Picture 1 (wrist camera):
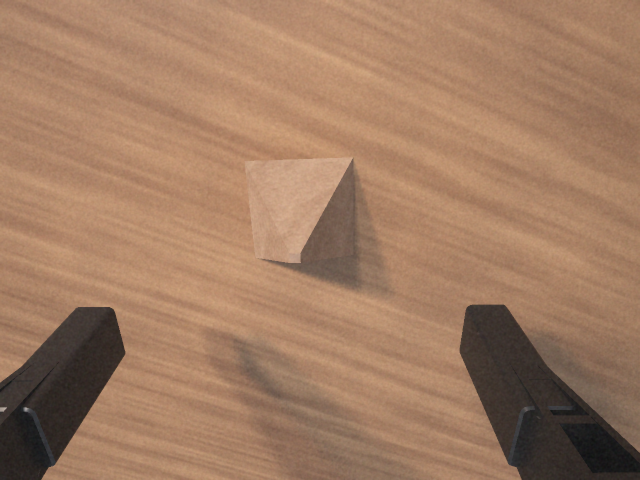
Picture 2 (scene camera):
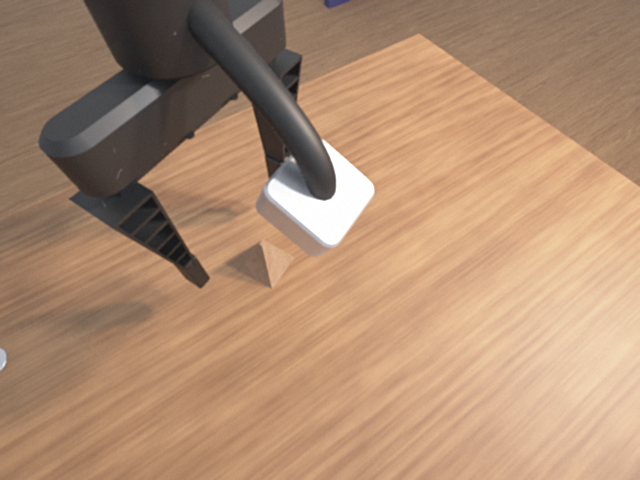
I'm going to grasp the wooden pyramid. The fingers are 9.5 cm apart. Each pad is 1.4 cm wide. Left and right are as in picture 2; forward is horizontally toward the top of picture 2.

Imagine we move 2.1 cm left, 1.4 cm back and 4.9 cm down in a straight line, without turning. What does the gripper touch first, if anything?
The table
